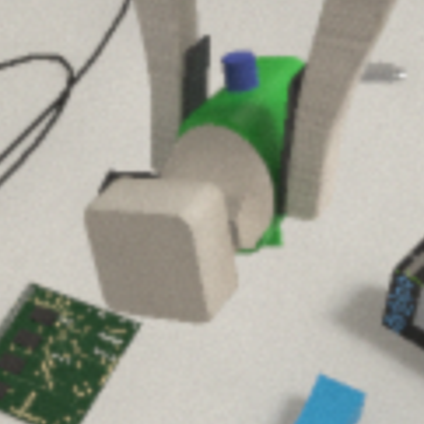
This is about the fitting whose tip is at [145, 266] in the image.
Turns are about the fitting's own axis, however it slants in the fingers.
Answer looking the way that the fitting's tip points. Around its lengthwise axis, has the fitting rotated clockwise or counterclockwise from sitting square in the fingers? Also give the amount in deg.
clockwise, 15°
